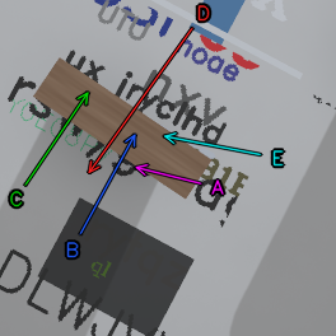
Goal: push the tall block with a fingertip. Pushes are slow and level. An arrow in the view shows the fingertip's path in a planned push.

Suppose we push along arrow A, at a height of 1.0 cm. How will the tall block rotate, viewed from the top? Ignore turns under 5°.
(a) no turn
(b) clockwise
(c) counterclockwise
b
